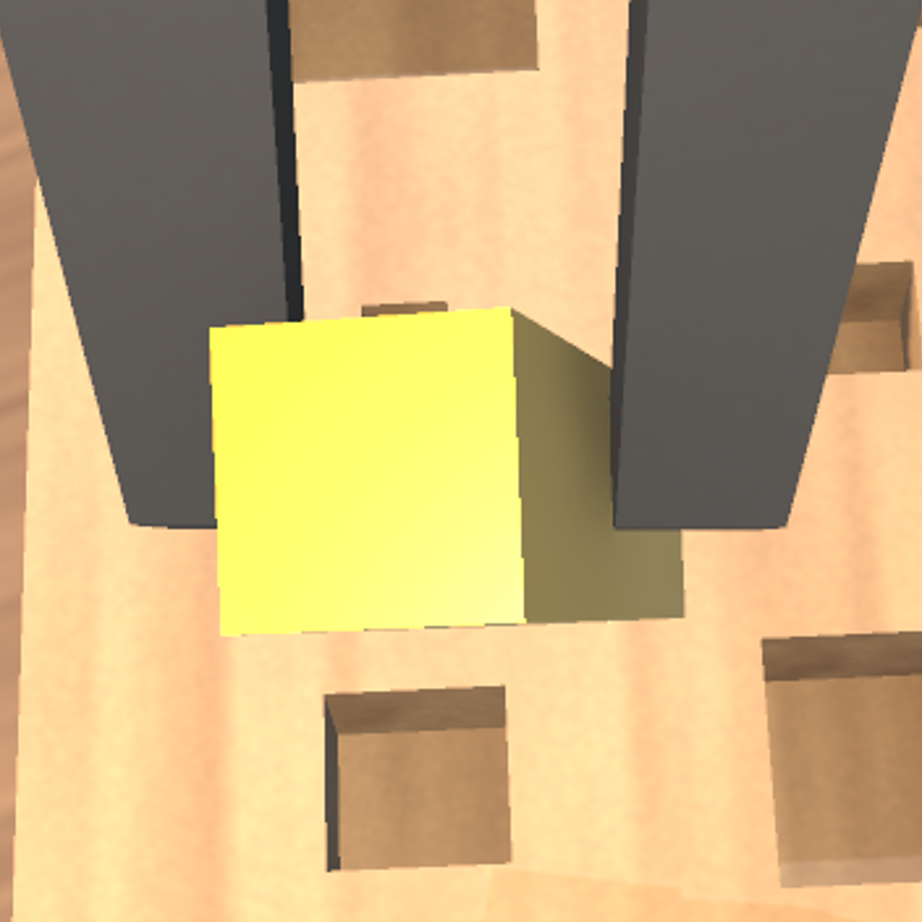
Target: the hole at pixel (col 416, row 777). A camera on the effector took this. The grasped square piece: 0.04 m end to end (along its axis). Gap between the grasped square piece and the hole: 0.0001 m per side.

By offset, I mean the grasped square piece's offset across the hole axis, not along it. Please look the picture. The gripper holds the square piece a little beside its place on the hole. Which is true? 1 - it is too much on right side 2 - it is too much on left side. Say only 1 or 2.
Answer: 1
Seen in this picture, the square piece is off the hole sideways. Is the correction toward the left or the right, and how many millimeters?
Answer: Toward the left, 9.6 mm
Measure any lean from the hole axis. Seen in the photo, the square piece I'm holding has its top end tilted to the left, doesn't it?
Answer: Yes
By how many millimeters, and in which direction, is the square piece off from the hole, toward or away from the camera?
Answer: 4.4 mm away from the camera
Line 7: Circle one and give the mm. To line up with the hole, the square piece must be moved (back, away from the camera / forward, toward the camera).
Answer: Forward, toward the camera, 4.4 mm
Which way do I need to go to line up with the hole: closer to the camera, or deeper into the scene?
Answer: Closer to the camera.
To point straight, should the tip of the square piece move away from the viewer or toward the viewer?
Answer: toward
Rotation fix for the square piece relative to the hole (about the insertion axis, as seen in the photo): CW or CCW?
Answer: CCW
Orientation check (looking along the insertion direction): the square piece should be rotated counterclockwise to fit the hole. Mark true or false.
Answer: True
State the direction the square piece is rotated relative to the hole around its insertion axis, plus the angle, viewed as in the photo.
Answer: clockwise, 2°
